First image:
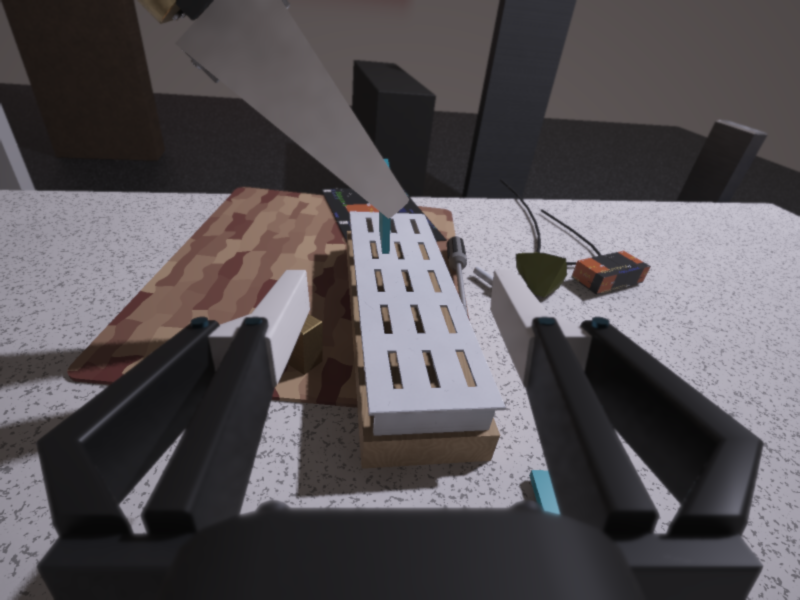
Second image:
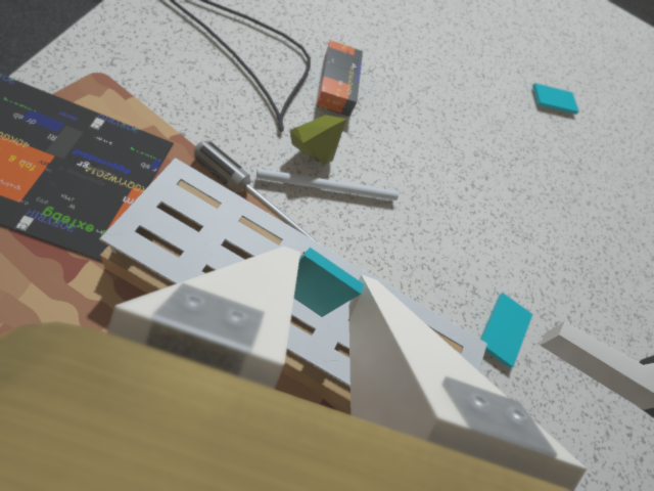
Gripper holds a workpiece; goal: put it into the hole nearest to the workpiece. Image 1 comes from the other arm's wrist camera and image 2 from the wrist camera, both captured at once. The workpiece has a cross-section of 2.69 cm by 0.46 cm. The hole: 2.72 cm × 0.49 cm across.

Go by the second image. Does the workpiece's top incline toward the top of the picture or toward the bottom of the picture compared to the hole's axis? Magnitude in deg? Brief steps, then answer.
Tip at (301, 298)
30 mm back along its center line: (321, 282)
If it were straight, that would be at (318, 274)
The difference has a component of 6.9 px toward the bottom of the picture
At about 2.17 px/mm, that's 6.9 / 2.17 = 3.2 mm
Its top leans asin(3.2 / 30) = 6° that way, so its tip points toward the top of the picture
So: 6 degrees down
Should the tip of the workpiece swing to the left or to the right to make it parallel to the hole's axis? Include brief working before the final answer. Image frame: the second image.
Tip at (301, 298)
30 mm back along its center line: (321, 282)
If it were straight, that would be at (318, 274)
The difference has a component of 3.4 px to the right
At about 2.27 px/mm, that's 3.4 / 2.27 = 1.5 mm
Its top leans asin(1.5 / 30) = 3° that way, so its tip points to the left
So: Right
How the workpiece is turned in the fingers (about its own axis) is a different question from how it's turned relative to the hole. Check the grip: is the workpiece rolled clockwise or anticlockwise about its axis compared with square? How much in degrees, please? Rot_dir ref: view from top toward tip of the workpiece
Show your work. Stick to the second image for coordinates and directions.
Across its tip, its midline runs from (278, 282) to (324, 313)
Square in the fingers, that would run from (275, 287) to (326, 308)
So it's rolled about 12° clockwise
So: 12 degrees clockwise
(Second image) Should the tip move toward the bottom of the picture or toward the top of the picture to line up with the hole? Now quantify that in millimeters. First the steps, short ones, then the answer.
Tip at (301, 298), hole at (292, 319)
Gap along the axis ≈ 26.7 mm
Pushed straight in, it lands at (289, 315)
Its miss has a component of 3.9 px toward the top of the picture
Scale that way ≈ 1.81 px/mm
Offset = 3.9 / 1.81 = 2.2 mm
So: 2.2 mm down
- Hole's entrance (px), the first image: (379, 280)
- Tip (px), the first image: (384, 241)
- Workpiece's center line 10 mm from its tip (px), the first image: (384, 227)
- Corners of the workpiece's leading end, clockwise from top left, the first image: (379, 230), (386, 230), (389, 254), (382, 254)
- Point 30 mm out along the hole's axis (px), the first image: (383, 238)
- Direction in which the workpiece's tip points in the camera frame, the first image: [-0.04, 0.75, 0.65]
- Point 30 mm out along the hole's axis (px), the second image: (306, 300)
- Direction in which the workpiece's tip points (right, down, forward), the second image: [-0.33, 0.33, 0.88]
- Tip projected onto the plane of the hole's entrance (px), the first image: (380, 278)
